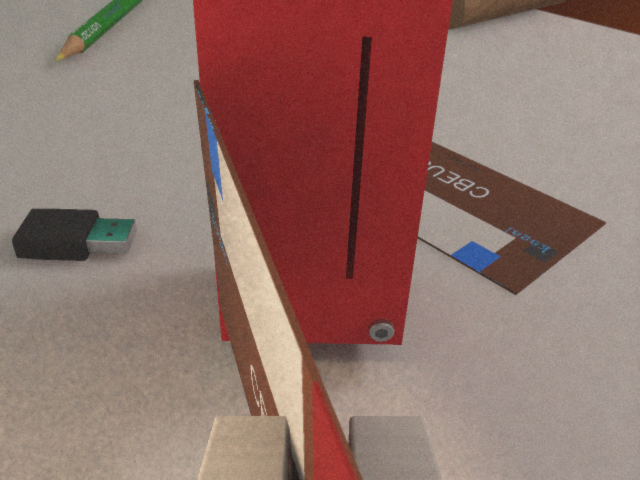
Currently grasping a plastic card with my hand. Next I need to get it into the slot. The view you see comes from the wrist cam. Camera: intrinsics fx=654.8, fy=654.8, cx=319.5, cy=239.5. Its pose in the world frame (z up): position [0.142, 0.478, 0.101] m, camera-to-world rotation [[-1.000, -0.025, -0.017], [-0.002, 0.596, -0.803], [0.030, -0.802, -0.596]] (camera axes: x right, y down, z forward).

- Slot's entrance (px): (357, 173)
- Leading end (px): (210, 207)
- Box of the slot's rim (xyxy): [345, 40, 371, 276]
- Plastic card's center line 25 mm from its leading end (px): (235, 284)
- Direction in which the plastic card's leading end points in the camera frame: [-0.30, -0.56, 0.77]
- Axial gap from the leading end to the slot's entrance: 0.28 cm
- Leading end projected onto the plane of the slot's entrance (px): (212, 199)
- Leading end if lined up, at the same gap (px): (357, 180)
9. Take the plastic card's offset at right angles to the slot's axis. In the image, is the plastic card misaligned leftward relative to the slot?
Yes
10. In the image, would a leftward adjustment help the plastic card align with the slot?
No
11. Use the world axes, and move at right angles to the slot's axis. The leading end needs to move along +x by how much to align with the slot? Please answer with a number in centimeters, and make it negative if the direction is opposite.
-2.91
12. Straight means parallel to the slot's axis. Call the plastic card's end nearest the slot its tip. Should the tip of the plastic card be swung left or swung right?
It should be swung right.
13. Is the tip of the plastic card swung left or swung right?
It's swung left.
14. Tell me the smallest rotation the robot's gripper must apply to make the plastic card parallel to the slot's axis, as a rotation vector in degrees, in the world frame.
[-1, 0, -17]
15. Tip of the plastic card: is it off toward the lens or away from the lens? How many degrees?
Away from the lens, 2°
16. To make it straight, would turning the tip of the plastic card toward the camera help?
Yes
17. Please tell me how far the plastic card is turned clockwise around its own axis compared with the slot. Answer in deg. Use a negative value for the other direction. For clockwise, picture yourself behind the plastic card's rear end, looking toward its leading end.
-2
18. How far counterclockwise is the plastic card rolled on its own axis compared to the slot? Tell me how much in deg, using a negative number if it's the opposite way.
2
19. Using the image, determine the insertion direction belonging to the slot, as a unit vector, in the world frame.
[0.00, -1.00, 0.00]
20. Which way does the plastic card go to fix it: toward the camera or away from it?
Toward the camera, 9.4 mm.
